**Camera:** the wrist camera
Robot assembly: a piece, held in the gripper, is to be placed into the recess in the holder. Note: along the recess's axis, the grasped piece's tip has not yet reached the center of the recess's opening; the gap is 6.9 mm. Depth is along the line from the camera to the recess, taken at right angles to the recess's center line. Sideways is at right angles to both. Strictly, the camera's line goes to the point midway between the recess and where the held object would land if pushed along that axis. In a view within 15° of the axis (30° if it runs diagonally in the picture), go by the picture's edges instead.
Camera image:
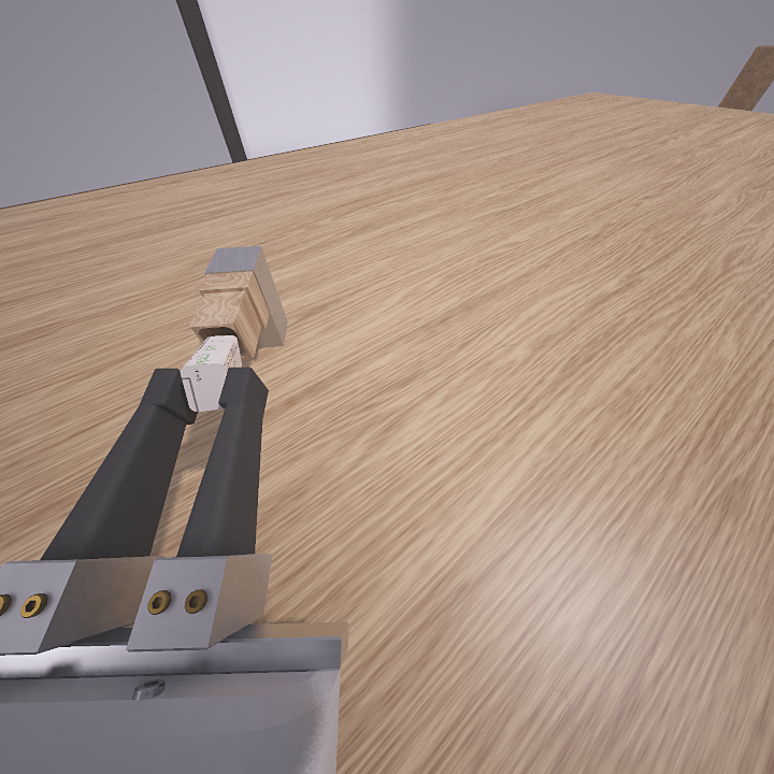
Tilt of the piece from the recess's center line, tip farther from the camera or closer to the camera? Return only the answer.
farther

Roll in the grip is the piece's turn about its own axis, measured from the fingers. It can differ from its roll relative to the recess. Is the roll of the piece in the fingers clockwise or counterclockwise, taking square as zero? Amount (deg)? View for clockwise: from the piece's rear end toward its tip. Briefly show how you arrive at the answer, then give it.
Across its tip, its midline runs from [208, 354] to [239, 352]
Square in the fingers, that would run from [208, 355] to [239, 351]
So it's rolled about 2° clockwise
Answer: clockwise, 2 degrees

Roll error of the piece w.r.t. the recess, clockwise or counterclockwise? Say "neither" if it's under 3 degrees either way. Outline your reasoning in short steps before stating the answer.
Across its tip, its midline runs from [208, 354] to [239, 352]
Matched to the recess, that would run from [209, 356] to [239, 350]
So it's rolled about 9° clockwise
Answer: clockwise
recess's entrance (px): [223, 343]
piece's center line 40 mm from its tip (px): [210, 381]
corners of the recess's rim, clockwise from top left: [194, 329], [232, 326], [249, 357], [215, 360]
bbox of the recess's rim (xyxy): [194, 326, 249, 360]
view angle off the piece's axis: 17 degrees
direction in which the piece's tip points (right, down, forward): [-0.36, -0.36, 0.86]
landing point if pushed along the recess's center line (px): [227, 343]
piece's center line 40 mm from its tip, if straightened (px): [201, 424]
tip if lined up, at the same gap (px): [220, 353]
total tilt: 32 degrees
